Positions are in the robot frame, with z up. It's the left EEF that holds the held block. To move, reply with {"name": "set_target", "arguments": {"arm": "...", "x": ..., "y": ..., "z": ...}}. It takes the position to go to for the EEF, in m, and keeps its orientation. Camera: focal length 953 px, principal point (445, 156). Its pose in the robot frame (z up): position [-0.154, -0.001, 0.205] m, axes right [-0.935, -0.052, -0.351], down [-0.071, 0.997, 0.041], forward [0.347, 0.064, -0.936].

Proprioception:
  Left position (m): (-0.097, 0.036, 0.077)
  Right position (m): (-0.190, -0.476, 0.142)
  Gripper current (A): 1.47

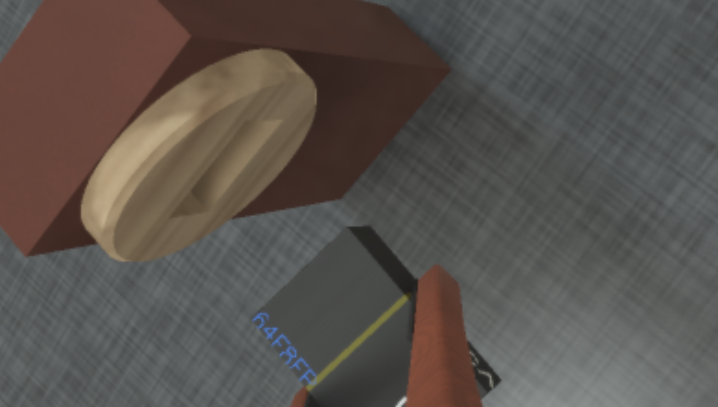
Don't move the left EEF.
{"name": "set_target", "arguments": {"arm": "left", "x": -0.097, "y": 0.036, "z": 0.077}}
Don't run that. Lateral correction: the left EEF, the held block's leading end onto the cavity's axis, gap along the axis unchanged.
{"name": "set_target", "arguments": {"arm": "left", "x": -0.097, "y": 0.036, "z": 0.075}}
